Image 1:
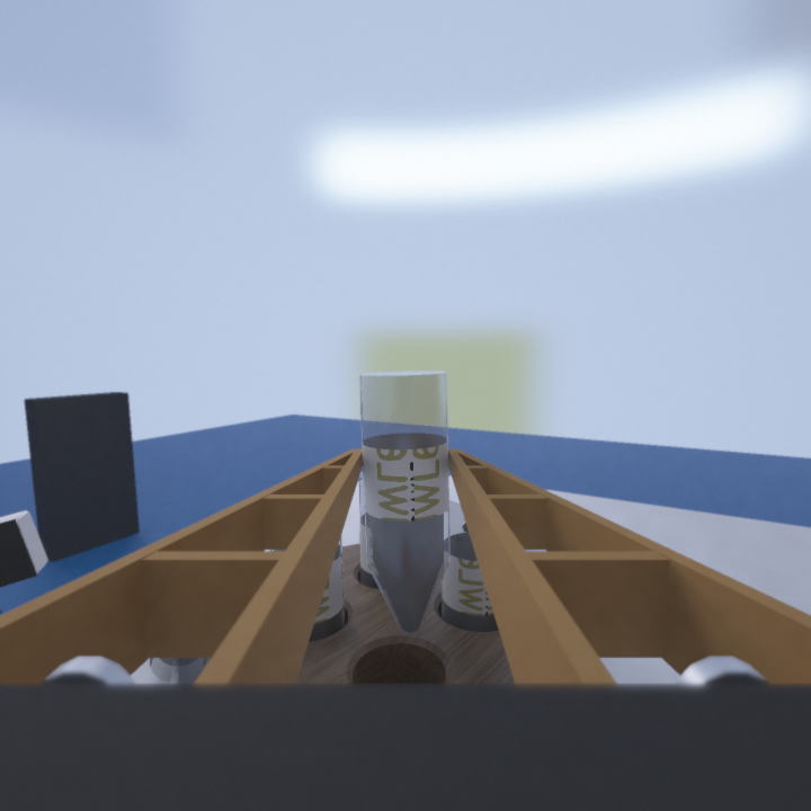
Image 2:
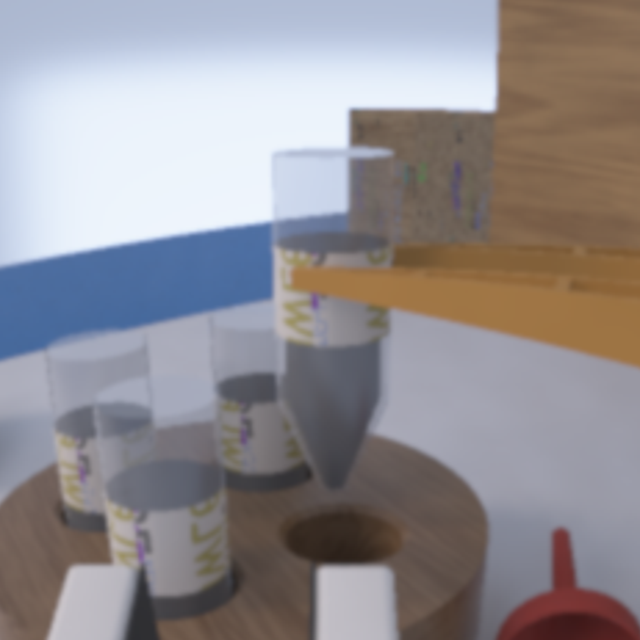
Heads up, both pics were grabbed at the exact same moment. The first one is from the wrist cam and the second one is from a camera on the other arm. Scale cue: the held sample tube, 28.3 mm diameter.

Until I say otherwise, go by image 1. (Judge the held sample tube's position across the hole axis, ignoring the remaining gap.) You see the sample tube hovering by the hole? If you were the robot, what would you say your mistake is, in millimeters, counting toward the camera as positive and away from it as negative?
-4.1 mm
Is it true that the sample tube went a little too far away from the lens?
Yes
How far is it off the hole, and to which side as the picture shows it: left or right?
4.0 mm to the right
